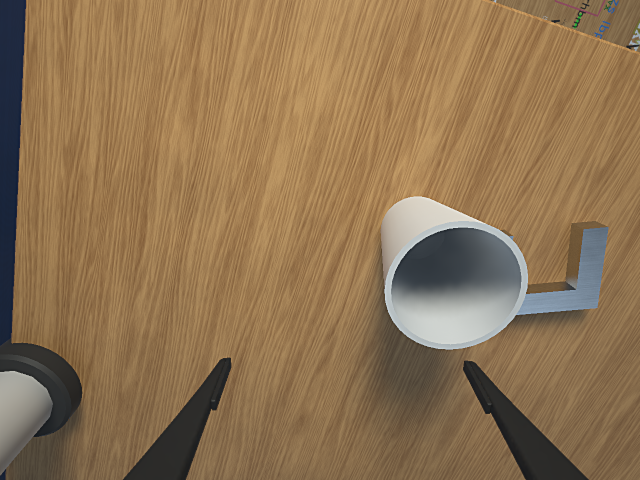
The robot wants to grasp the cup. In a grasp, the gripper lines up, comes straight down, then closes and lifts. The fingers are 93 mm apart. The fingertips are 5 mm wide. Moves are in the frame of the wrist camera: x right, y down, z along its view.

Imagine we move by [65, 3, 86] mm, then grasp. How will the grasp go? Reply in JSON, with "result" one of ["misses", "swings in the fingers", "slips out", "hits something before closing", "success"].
{"result": "slips out"}

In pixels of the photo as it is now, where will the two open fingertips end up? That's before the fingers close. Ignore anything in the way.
[366, 323] and [517, 325]

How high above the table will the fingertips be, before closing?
85 mm

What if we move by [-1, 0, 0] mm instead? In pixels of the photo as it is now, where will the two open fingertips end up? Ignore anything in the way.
[227, 361] and [459, 364]

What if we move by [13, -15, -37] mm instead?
[246, 350] and [549, 354]
